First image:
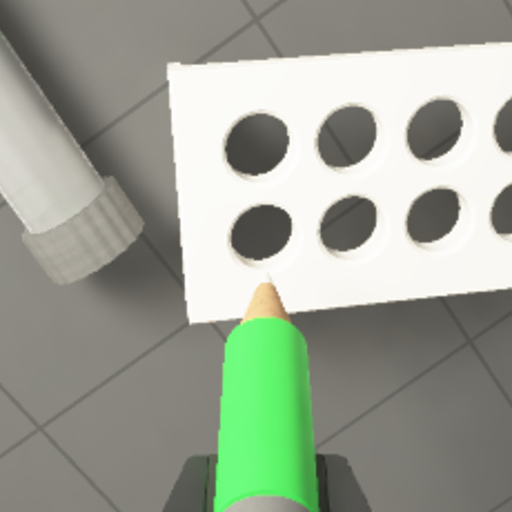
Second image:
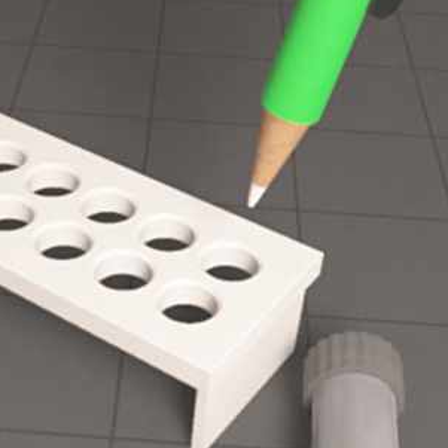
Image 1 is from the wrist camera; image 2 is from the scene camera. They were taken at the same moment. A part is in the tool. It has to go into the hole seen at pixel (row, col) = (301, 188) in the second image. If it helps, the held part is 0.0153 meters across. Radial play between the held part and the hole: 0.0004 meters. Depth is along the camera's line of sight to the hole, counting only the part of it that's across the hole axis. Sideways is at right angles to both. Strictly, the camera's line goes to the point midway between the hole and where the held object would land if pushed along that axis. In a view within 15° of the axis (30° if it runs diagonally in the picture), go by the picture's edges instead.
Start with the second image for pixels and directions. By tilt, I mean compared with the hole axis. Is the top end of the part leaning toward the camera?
No

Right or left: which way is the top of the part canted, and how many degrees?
Right, 12 degrees

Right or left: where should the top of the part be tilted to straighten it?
left

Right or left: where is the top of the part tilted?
right

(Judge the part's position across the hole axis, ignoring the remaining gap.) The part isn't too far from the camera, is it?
Yes, it is.

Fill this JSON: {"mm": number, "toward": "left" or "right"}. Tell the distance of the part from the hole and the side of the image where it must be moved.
{"mm": 13.6, "toward": "left"}

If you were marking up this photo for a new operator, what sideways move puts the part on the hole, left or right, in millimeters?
Left, 13.6 mm
